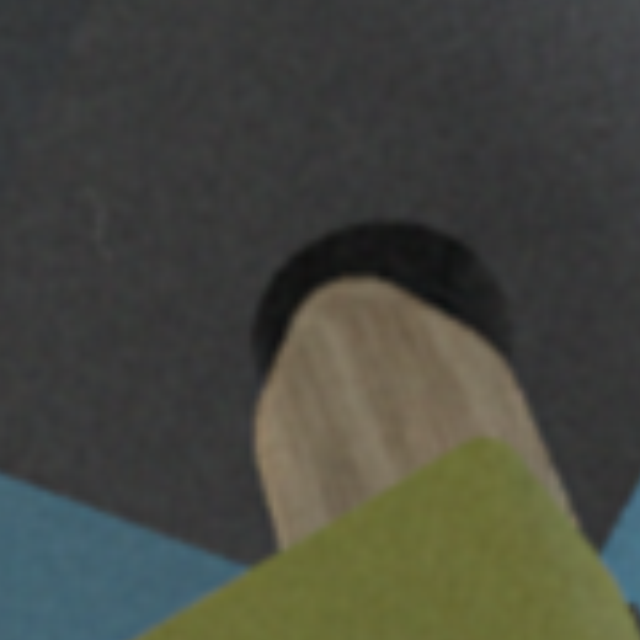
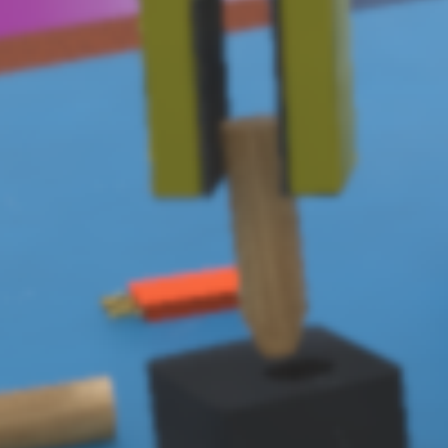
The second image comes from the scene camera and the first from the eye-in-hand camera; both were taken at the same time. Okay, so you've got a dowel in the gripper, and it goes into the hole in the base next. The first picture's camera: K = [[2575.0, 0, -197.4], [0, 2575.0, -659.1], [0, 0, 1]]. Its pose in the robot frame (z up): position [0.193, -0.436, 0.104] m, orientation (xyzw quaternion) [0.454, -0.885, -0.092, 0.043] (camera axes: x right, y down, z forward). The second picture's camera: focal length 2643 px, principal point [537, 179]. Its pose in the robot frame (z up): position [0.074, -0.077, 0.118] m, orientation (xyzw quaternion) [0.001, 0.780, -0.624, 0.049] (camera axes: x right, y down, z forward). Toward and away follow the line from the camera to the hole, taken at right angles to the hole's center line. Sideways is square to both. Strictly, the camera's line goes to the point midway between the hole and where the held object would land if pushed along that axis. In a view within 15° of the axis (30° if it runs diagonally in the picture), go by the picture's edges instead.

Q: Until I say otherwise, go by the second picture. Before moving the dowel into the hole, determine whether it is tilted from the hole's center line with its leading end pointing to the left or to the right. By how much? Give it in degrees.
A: 0°

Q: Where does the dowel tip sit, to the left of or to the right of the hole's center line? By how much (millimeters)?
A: left, 2.5 mm

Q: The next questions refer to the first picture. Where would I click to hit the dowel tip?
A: [357, 337]

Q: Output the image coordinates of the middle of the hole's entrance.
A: [381, 340]

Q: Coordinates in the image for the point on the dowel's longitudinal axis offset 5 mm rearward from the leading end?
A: [386, 421]

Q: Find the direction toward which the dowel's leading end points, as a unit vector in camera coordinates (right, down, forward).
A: [0.01, -0.20, 0.98]

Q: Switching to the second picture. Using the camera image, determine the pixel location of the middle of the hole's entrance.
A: [299, 369]

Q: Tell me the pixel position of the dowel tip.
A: [278, 350]

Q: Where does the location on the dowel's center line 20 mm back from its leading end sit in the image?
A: [264, 208]

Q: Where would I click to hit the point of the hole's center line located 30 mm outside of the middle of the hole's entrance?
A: [277, 155]

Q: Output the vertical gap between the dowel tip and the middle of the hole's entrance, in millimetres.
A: 2.9 mm

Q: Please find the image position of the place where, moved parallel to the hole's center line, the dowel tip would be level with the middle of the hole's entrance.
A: [280, 371]

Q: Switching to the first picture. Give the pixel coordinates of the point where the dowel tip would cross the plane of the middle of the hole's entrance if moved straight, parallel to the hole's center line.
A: [341, 293]

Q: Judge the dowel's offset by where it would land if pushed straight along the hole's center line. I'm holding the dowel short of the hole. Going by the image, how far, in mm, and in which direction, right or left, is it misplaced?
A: 0.8 mm, left

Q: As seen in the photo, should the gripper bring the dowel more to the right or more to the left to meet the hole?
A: It should bring it more to the right.

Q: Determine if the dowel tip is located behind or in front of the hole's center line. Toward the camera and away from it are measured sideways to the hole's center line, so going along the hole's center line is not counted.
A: in front

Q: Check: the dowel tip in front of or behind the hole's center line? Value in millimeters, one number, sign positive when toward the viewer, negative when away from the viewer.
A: +2.4
